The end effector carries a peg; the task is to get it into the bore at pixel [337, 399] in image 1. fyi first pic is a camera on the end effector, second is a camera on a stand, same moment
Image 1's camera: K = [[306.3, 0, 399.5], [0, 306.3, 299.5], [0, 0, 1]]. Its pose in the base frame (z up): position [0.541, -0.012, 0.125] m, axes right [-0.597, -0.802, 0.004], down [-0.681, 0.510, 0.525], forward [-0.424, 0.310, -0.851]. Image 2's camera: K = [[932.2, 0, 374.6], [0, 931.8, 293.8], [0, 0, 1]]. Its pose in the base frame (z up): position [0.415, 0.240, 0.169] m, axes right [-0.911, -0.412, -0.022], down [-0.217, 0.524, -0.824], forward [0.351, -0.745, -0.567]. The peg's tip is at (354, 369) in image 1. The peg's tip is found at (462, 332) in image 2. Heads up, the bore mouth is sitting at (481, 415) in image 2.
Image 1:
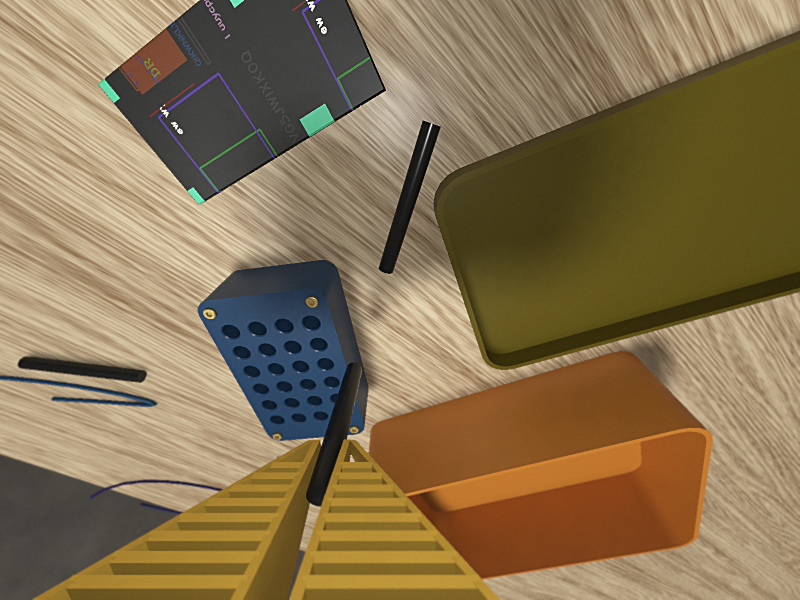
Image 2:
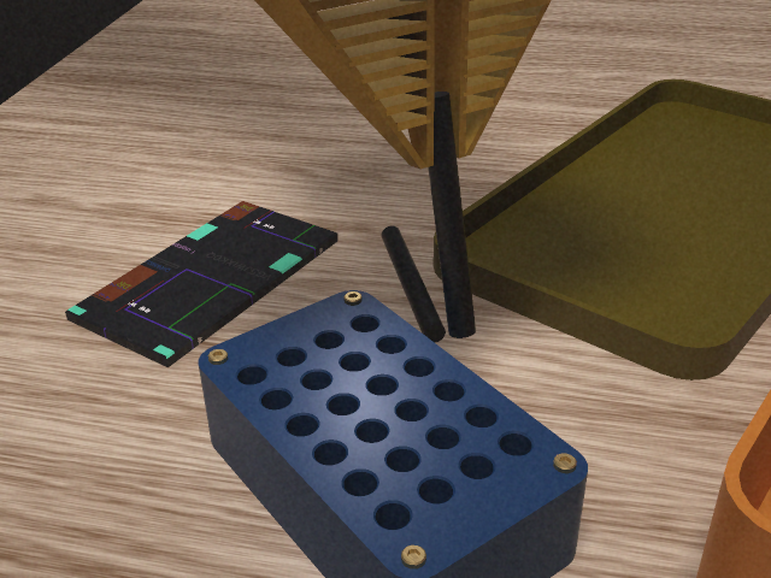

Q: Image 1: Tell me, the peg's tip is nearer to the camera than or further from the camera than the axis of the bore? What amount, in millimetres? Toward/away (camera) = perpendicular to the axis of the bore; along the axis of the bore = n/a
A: nearer, 26.1 mm
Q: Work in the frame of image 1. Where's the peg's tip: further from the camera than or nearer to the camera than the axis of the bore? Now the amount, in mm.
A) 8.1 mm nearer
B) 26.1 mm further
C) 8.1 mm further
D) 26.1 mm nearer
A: D
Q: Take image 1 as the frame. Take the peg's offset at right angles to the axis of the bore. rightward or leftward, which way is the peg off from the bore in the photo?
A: rightward
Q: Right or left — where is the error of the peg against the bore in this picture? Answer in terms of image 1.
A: Right
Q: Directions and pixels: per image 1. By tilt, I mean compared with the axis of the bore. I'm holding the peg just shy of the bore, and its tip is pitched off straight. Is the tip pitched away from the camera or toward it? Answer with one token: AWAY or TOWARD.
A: AWAY
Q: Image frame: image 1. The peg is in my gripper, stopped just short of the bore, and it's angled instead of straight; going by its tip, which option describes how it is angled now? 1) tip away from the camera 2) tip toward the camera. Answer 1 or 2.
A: 1
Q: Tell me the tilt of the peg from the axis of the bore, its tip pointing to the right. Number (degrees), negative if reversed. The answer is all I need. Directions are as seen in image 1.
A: +3
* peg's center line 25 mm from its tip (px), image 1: (344, 405)
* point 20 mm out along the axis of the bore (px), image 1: (329, 436)
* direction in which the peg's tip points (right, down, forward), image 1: [0.00, -0.31, 0.95]
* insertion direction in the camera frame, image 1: [0.00, -0.53, 0.85]
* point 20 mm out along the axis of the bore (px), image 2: (485, 347)
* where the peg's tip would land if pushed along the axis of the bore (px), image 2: (461, 346)
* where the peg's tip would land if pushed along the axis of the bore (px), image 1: (355, 362)
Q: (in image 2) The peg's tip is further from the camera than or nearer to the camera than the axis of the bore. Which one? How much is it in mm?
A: further, 25.9 mm
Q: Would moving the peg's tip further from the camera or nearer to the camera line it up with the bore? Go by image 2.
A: nearer
